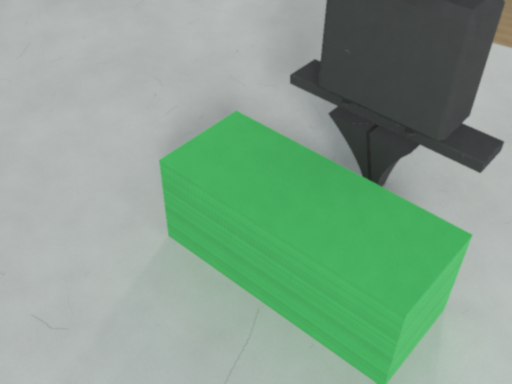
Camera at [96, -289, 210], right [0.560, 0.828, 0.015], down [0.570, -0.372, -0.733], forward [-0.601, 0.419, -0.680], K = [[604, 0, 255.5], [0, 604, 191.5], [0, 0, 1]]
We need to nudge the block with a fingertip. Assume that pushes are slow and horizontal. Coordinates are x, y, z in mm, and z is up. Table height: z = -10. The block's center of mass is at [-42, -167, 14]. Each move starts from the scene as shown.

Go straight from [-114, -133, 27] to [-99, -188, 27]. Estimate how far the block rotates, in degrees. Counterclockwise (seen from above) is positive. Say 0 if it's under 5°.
24

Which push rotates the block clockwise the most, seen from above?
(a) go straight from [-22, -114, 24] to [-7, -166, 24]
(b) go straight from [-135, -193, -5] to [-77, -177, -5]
(a)
